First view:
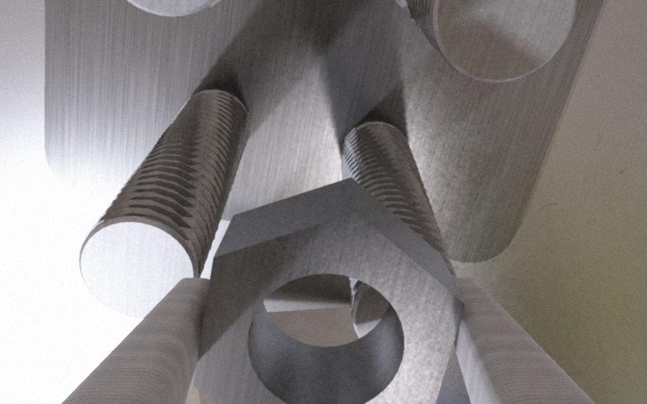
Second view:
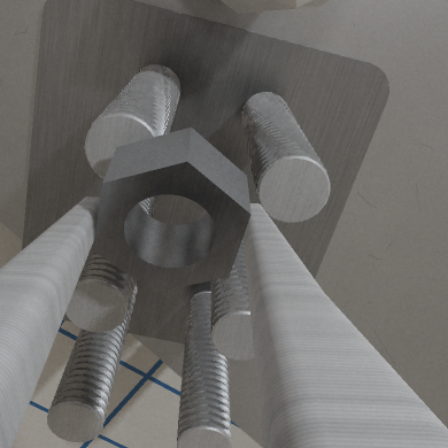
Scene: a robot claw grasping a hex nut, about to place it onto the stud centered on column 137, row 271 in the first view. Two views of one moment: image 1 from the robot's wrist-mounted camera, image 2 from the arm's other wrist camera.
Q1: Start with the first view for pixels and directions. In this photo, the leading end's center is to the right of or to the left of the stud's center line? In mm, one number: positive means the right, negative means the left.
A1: 29.5
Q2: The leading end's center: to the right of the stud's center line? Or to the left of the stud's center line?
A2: right
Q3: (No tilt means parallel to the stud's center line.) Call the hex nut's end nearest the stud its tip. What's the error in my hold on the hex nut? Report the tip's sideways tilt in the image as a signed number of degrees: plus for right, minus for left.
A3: 2.5°
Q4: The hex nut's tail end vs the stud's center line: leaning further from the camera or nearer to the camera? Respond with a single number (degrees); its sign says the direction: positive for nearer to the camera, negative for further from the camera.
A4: 7.7
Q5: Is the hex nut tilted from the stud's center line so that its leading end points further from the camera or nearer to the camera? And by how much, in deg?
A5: 7.7° further
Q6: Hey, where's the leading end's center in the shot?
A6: (326, 289)
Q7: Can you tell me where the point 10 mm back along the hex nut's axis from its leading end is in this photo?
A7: (326, 319)
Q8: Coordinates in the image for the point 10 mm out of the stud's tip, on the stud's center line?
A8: (118, 307)
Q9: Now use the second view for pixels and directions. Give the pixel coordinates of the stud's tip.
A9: (293, 191)
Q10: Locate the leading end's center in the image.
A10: (175, 192)
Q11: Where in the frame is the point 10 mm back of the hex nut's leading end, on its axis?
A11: (172, 215)
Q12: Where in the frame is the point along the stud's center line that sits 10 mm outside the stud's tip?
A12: (300, 207)
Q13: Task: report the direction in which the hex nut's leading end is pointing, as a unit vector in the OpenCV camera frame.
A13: [0.01, -0.54, 0.84]
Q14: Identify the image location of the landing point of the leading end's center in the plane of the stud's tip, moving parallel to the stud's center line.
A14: (176, 185)
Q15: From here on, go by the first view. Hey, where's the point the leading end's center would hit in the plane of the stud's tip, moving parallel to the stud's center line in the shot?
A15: (326, 273)
